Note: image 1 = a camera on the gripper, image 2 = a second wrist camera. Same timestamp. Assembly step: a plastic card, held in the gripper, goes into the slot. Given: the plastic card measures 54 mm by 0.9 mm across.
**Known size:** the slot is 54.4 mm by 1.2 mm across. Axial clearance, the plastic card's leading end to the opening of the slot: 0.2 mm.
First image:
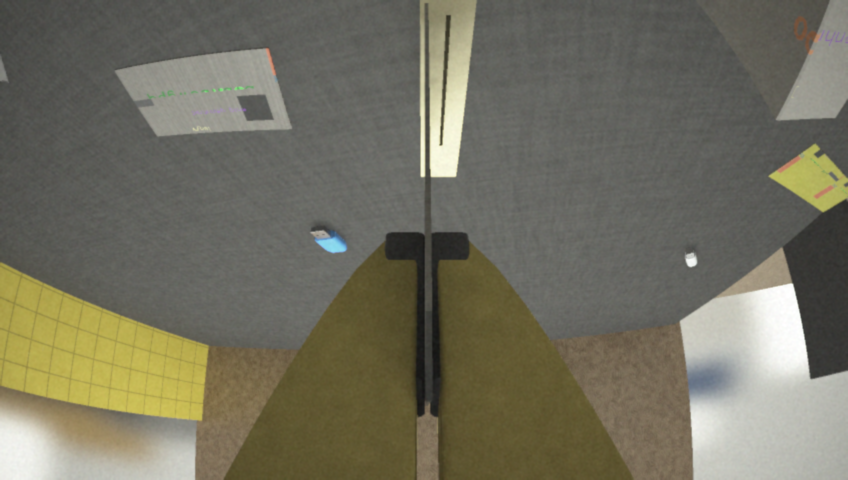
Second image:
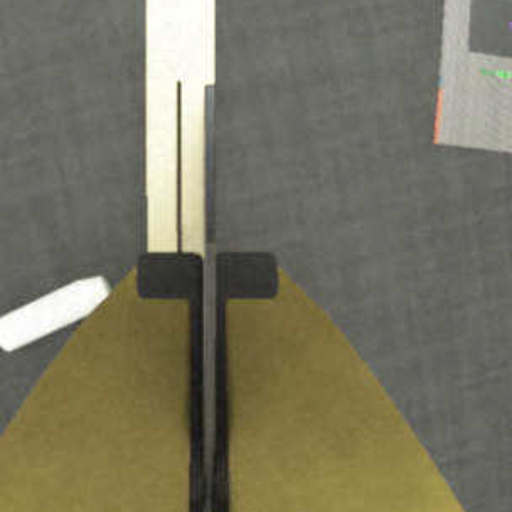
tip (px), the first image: (426, 81)
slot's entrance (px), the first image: (444, 90)
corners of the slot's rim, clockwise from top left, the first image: (445, 18), (450, 18), (442, 144), (439, 144)
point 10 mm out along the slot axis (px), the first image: (445, 114)
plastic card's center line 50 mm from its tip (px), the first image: (426, 236)
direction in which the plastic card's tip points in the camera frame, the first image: [0.00, -0.91, 0.42]
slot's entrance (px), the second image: (179, 210)
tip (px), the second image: (205, 229)
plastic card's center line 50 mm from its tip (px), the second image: (206, 294)
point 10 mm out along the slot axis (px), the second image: (177, 218)
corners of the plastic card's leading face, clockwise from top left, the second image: (202, 106), (207, 106), (207, 344), (202, 344)
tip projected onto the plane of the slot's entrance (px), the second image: (205, 229)
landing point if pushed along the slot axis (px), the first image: (426, 80)
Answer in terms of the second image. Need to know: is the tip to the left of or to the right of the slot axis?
right
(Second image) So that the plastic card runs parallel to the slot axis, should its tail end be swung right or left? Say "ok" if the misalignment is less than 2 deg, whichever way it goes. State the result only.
ok
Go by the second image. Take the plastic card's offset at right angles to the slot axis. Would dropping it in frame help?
No
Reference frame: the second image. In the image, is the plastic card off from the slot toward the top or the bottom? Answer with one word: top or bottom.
bottom
